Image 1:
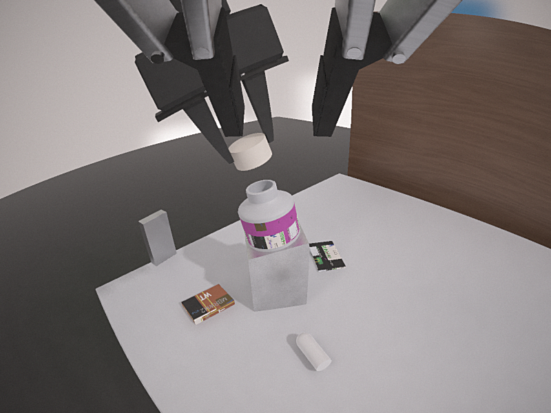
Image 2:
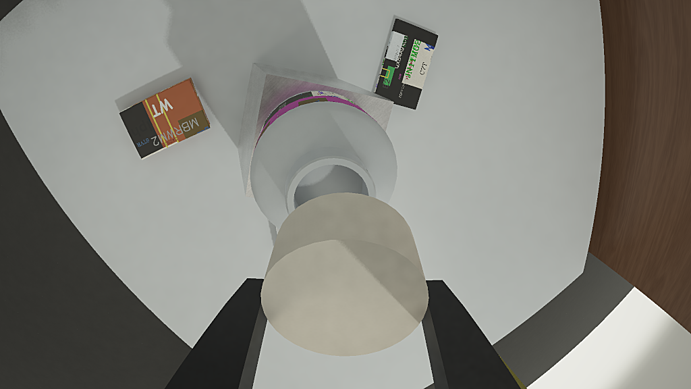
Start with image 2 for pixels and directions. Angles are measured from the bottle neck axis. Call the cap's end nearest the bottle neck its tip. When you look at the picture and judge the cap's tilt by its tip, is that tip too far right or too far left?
The tip is too far right.
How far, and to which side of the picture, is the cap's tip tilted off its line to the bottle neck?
10° to the right
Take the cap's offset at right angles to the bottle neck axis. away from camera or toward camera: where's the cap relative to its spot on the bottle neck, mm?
away from camera, 2.0 mm
